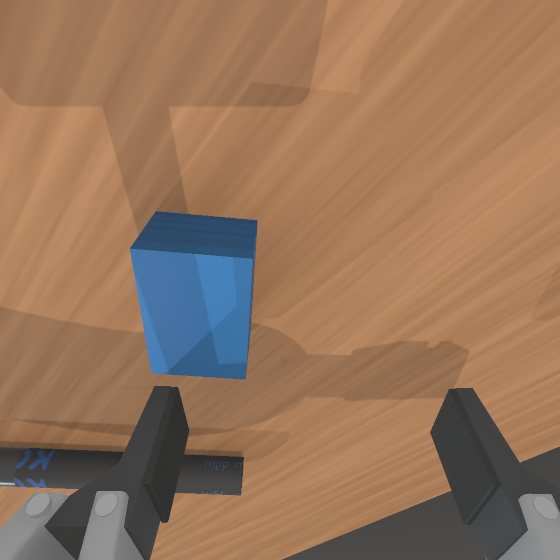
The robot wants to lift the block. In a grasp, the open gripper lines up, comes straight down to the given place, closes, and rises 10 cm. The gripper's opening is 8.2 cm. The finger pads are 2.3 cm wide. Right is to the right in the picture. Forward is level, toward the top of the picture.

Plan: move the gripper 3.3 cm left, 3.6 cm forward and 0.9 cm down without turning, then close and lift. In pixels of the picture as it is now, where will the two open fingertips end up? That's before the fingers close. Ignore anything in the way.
(57, 305) and (343, 306)

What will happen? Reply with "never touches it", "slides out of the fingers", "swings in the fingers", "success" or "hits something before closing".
success

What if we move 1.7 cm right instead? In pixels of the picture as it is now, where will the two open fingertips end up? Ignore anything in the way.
(236, 409) and (490, 411)

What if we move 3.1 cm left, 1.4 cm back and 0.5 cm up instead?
(95, 446) and (339, 447)
